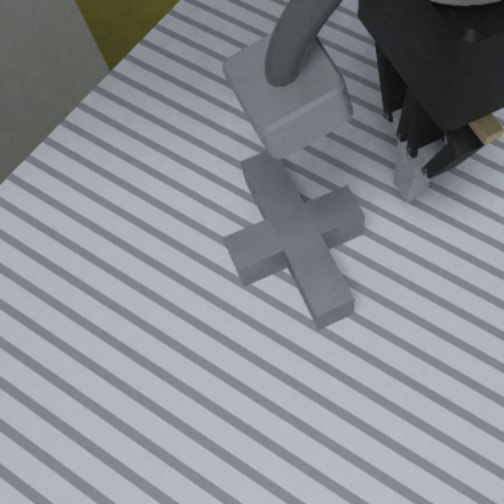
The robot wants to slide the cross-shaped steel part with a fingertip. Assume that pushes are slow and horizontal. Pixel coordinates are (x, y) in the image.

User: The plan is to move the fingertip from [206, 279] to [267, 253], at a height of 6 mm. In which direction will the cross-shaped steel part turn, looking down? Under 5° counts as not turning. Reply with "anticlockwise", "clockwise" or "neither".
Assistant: neither
